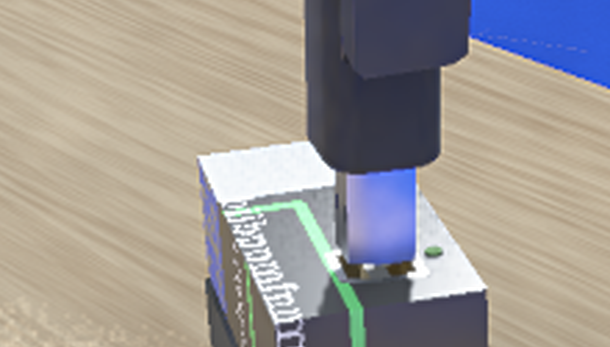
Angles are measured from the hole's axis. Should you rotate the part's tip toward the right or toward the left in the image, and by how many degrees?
Toward the right, 2°

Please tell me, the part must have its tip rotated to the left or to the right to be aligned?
To the right.
